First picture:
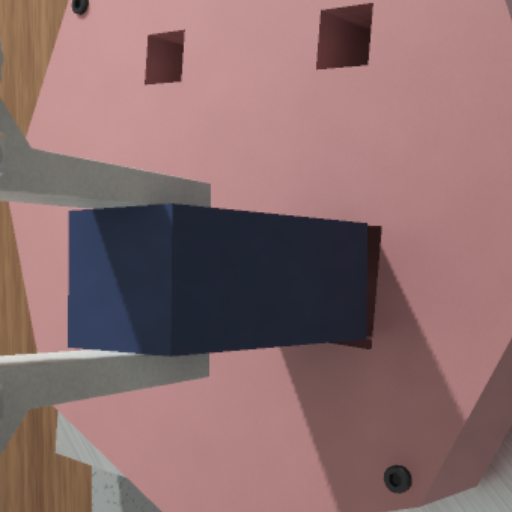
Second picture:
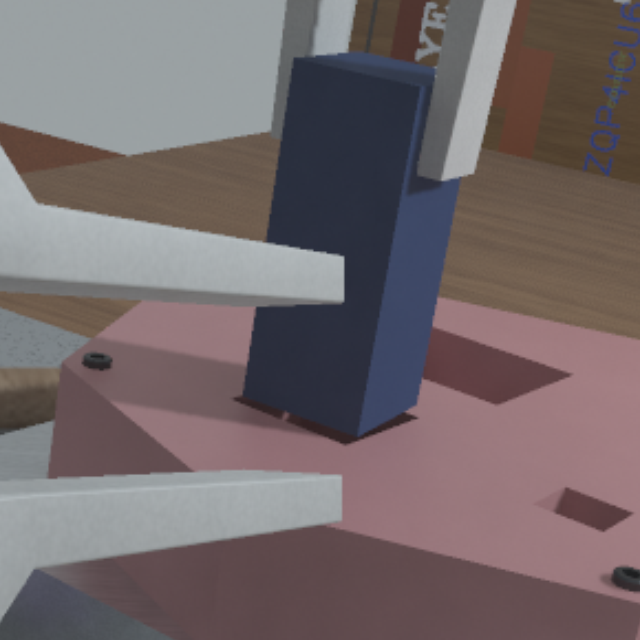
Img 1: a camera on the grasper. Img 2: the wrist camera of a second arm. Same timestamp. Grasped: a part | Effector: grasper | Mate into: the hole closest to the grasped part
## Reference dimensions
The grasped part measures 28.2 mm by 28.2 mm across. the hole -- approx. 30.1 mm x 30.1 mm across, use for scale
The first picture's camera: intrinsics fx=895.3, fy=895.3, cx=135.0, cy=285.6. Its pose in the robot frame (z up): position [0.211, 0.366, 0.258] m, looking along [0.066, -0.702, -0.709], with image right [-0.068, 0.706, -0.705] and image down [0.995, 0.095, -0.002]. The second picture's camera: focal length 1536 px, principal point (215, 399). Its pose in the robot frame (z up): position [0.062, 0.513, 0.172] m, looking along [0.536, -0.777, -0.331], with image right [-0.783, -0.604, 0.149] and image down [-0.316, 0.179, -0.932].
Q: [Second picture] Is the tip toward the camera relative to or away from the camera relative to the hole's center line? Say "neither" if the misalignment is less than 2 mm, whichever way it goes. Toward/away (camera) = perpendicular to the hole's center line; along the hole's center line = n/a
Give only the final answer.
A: neither

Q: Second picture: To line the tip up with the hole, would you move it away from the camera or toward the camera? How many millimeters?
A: Toward, 0.7 mm

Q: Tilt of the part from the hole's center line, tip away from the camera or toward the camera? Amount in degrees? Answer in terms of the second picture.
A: Away, 1 deg

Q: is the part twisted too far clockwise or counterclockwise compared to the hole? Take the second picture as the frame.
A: counterclockwise

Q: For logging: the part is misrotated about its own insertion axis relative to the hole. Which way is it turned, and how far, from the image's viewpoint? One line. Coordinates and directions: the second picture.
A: counterclockwise 5 degrees

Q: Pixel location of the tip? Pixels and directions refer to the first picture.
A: (316, 280)

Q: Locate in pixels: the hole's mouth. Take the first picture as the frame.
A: (323, 282)

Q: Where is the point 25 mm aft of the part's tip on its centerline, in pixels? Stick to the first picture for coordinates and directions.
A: (259, 280)

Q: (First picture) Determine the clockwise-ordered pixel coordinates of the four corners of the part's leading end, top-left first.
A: (271, 227), (367, 223), (366, 339), (270, 333)

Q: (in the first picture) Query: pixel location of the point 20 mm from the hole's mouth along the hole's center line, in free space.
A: (277, 282)

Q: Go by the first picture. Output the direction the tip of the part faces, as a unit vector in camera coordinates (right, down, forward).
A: [0.69, 0.00, 0.73]

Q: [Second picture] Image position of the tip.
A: (330, 400)

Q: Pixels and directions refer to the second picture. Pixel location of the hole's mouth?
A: (325, 408)

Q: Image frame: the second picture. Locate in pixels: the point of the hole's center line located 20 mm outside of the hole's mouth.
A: (341, 321)

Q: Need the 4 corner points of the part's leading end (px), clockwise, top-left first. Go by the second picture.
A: (242, 396), (306, 368), (416, 405), (357, 436)

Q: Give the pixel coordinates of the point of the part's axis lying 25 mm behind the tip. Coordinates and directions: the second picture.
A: (349, 291)

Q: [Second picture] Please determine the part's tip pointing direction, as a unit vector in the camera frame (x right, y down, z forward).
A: [-0.13, 0.93, 0.35]

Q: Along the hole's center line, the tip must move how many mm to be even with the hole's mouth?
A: 1.7 mm

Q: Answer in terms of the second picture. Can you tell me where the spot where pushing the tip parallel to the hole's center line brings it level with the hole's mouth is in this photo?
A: (329, 408)

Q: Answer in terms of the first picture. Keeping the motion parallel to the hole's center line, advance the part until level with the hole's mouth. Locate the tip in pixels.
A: (320, 280)

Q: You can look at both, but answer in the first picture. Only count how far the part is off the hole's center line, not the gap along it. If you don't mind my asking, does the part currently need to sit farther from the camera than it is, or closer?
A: closer

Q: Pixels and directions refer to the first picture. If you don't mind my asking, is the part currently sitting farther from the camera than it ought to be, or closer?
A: farther

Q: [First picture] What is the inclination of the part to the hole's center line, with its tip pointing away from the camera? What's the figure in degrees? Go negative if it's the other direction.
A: 1
